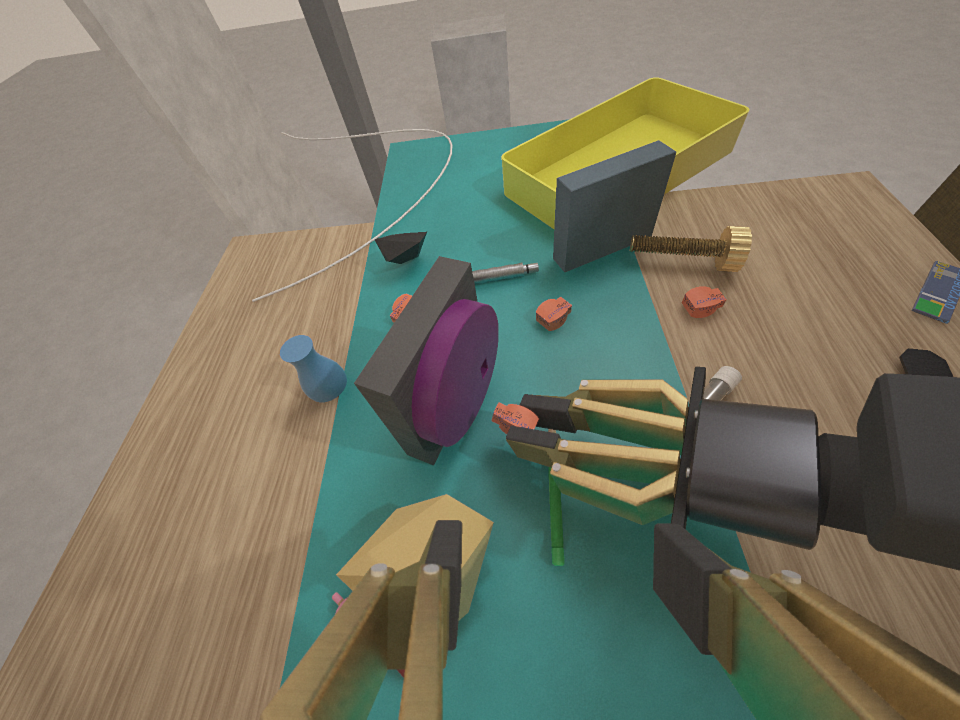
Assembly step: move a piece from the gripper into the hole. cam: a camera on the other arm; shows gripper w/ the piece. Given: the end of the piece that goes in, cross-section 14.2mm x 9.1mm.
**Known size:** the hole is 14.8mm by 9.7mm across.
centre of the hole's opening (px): (484, 368)
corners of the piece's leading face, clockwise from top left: (498, 402), (496, 410), (491, 420), (493, 413)
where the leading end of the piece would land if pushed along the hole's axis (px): (469, 403)
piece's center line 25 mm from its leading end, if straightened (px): (529, 423)
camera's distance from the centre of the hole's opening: 28.7 cm

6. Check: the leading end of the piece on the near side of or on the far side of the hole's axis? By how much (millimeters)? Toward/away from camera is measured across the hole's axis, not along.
Can't tell exactly from this view: probably between 18.0 mm to the near side and 7.0 mm to the near side. A closer look or another angle would help.

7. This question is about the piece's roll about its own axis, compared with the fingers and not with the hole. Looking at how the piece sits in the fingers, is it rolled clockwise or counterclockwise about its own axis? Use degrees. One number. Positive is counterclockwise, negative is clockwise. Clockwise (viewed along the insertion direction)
3
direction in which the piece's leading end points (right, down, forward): [-0.90, -0.40, 0.18]
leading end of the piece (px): (494, 411)

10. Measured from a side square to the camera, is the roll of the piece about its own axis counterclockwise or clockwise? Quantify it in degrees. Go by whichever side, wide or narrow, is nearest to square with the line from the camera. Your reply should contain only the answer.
clockwise, 22°
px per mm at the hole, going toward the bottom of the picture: 1.4

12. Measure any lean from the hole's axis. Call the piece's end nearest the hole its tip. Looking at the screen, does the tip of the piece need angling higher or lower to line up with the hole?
Lower

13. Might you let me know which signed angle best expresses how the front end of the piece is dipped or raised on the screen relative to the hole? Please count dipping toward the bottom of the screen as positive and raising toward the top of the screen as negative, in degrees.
-7°
